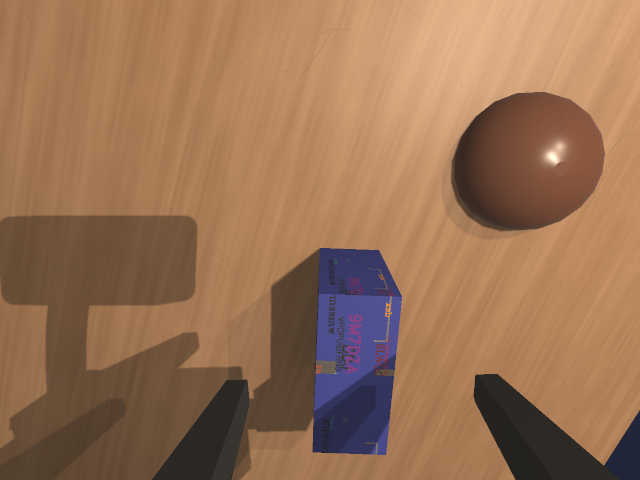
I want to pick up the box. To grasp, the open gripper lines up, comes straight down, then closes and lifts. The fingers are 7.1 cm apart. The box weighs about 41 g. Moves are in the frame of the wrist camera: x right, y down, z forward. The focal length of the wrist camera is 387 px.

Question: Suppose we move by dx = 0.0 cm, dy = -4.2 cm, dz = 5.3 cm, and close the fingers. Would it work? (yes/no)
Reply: no

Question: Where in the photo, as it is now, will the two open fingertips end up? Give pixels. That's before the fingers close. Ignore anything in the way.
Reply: (269, 251) and (427, 247)

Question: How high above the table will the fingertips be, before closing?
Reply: 4.0 cm

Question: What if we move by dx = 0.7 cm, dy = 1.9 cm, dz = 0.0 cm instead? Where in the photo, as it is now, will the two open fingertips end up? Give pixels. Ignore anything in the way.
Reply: (270, 451) and (496, 446)

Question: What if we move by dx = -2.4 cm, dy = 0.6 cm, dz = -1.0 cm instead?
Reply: (160, 423) and (404, 417)

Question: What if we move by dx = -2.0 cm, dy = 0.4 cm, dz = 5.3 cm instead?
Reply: (227, 354) and (384, 350)

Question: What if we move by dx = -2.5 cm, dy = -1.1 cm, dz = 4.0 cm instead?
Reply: (206, 327) and (375, 323)

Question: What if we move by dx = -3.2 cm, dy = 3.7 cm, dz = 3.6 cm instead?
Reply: (187, 446) and (361, 443)

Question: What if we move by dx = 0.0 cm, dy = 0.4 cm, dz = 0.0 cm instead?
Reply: (248, 402) and (474, 397)

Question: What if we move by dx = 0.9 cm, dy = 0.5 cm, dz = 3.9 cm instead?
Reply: (287, 365) and (458, 361)
